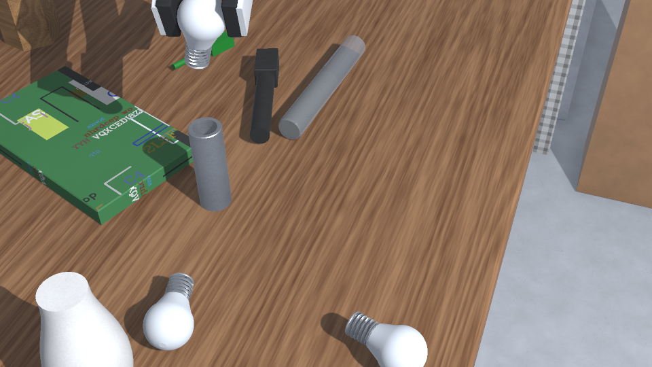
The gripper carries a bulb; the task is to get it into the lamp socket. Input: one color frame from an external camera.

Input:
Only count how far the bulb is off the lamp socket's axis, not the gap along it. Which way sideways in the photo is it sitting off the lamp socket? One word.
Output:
right

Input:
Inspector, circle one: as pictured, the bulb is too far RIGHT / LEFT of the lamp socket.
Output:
Right

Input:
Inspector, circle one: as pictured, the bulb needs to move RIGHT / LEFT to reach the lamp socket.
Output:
Left

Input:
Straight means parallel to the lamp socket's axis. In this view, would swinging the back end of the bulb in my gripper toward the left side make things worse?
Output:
No

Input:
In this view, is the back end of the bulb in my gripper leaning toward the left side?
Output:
No

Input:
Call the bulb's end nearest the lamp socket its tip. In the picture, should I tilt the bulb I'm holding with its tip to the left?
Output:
No

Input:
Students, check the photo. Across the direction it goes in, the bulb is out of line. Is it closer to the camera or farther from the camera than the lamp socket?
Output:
Farther

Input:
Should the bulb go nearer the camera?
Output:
Yes

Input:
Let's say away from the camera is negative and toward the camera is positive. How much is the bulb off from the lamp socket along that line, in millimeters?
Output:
-3.8 mm

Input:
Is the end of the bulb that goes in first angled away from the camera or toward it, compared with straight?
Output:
away
